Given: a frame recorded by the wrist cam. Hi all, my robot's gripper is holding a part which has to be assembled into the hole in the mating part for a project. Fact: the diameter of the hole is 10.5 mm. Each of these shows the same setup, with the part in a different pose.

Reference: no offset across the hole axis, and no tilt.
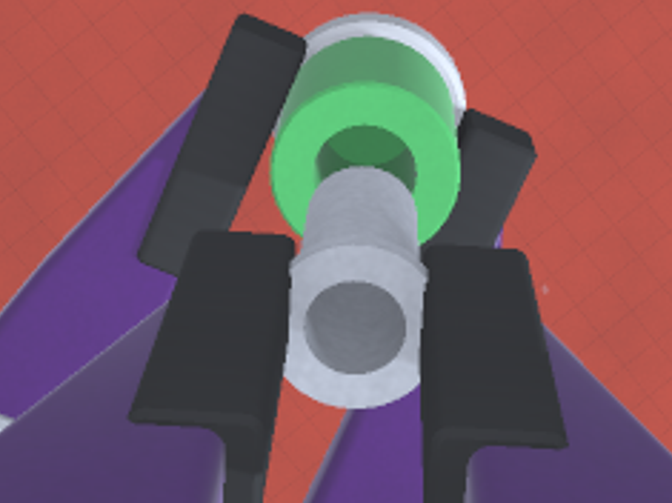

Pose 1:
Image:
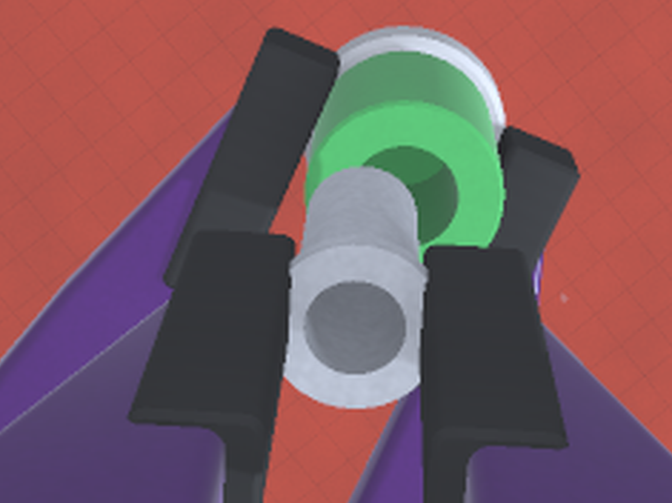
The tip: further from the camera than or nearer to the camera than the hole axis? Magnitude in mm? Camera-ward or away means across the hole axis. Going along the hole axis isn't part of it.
0 mm
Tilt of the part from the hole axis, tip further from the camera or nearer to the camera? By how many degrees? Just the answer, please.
0 deg
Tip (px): x=362, y=218
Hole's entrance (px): x=404, y=197

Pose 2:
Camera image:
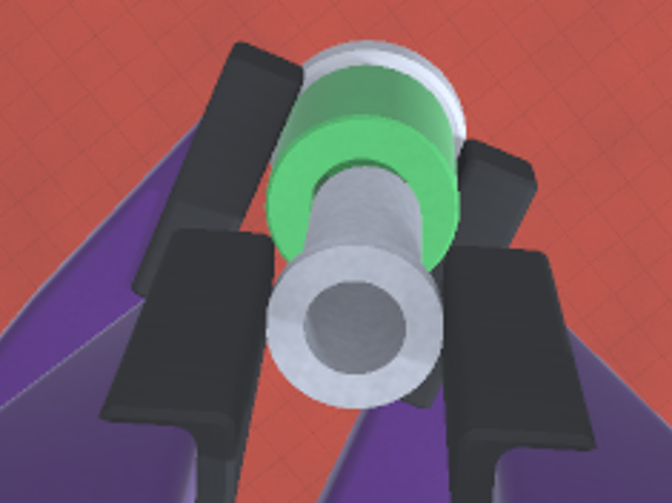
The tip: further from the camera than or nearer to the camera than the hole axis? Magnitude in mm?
Nearer, 2 mm
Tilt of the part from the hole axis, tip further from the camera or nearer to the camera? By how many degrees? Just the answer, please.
0 deg
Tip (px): x=366, y=218
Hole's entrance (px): x=362, y=208

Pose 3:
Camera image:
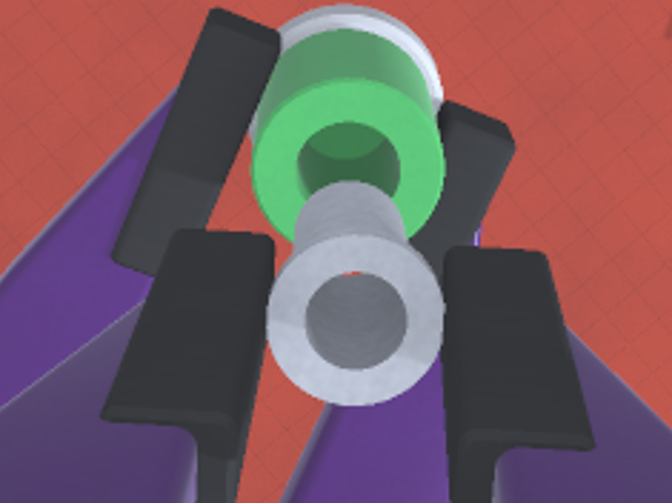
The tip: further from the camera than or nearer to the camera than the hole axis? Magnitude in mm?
Further, 2 mm
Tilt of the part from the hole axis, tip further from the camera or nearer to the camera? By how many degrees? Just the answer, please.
Further, 7 deg
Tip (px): x=349, y=234
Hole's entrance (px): x=348, y=171

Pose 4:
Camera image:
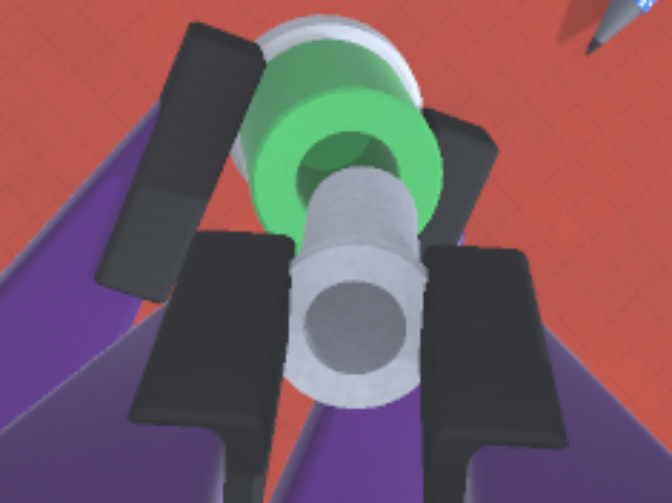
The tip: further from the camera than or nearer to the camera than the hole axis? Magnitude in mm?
0 mm
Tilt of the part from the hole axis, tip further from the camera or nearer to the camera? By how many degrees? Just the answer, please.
Further, 4 deg
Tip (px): x=362, y=218
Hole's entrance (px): x=347, y=181
